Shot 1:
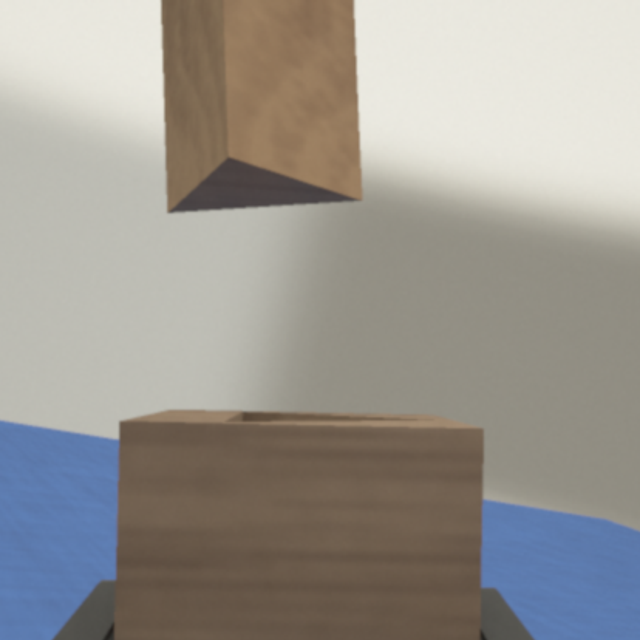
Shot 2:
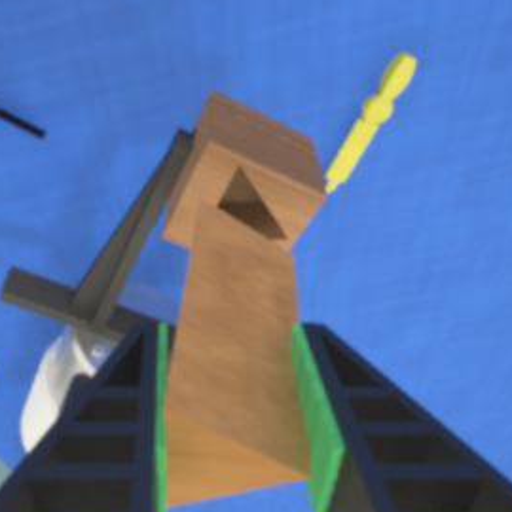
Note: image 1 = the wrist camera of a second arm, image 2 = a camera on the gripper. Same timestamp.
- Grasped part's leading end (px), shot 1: x=253, y=192
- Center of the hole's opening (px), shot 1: x=302, y=417
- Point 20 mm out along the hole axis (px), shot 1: x=305, y=240
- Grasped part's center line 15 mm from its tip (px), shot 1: x=249, y=69
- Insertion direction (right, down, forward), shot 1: [-0.02, 1.00, -0.01]
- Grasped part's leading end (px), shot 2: x=229, y=250
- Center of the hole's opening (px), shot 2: x=240, y=218
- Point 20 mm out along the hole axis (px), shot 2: x=241, y=261
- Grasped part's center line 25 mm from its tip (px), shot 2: x=224, y=318
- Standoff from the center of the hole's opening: 26.6 mm
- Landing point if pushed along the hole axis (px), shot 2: x=229, y=192
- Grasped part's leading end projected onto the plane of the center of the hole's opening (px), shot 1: x=248, y=414
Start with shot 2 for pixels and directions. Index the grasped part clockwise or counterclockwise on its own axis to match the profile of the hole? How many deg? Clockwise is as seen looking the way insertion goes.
23.5 deg clockwise
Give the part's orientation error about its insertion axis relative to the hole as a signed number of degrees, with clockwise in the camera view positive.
-23.5°
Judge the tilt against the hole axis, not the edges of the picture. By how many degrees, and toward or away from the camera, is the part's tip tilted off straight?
3.0 degrees, away from the camera.
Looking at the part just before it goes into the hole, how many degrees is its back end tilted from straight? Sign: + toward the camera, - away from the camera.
+3.0°
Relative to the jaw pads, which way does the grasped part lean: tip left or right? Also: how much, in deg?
6.7 deg right
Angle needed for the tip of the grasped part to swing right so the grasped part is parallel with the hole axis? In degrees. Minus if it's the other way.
-2.2
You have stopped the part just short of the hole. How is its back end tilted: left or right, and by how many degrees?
Left, 2.2°
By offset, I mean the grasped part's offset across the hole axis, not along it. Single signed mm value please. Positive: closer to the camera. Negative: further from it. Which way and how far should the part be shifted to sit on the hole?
-7.9
